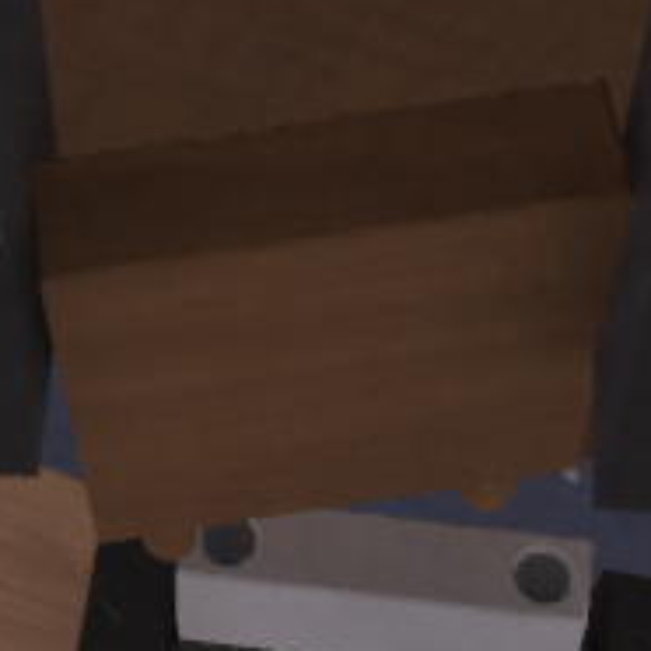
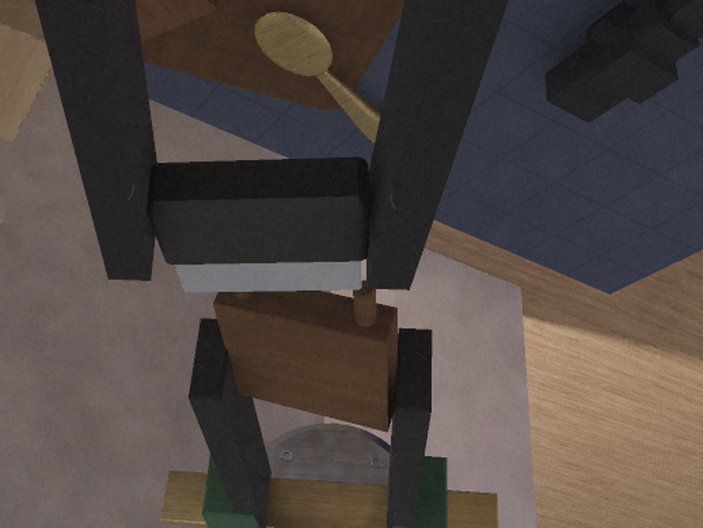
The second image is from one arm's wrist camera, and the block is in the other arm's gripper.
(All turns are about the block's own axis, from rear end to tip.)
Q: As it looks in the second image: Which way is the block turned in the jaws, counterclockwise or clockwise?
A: clockwise

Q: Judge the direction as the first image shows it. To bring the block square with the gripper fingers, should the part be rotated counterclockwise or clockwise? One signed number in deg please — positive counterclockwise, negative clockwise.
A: -12.5
